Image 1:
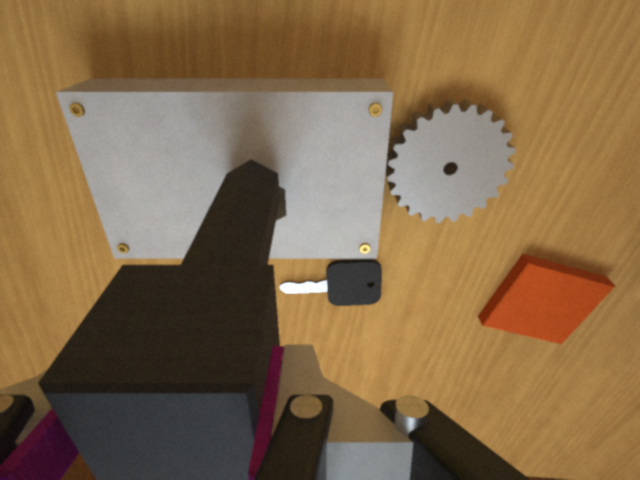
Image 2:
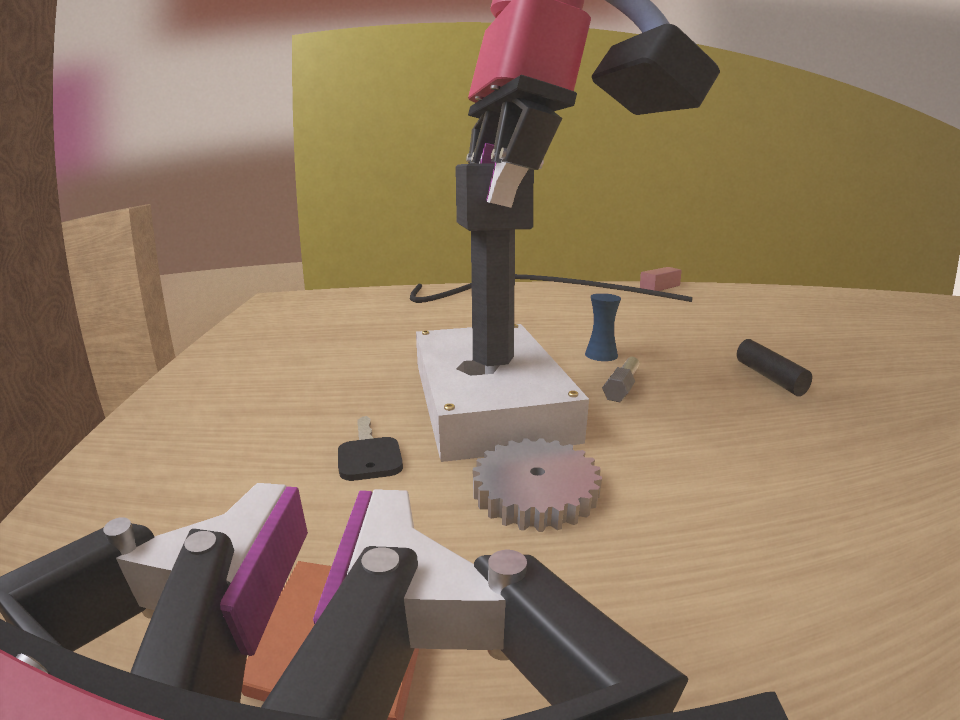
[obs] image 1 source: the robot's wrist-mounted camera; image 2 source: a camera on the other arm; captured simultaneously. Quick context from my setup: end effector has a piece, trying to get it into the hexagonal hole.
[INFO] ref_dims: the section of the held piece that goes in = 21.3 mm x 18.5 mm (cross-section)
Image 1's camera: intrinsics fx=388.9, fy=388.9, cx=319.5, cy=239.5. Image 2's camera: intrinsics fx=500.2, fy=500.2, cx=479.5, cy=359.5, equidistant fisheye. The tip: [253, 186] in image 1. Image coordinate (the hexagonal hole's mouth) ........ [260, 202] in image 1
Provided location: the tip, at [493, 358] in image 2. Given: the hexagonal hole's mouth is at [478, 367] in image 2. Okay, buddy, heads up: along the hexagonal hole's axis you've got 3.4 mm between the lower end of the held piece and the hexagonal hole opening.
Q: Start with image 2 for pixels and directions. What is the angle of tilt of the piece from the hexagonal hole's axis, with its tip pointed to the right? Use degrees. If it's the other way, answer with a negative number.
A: 0
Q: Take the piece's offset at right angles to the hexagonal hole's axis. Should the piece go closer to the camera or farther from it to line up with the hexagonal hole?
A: Closer
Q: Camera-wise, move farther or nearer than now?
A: Nearer
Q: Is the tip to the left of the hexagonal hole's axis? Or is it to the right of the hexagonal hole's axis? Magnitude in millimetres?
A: 7.8 mm right
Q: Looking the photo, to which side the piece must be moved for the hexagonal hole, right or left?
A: Left
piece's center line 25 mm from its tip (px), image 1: [242, 221]
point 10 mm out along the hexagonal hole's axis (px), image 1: [256, 215]
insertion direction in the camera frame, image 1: [0.00, -0.54, 0.84]
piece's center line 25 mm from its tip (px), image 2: [493, 311]
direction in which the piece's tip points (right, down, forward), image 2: [0.01, 0.93, 0.37]
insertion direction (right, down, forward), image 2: [0.01, 0.93, 0.37]
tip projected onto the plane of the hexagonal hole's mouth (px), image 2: [493, 364]
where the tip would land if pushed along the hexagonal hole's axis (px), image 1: [255, 183]
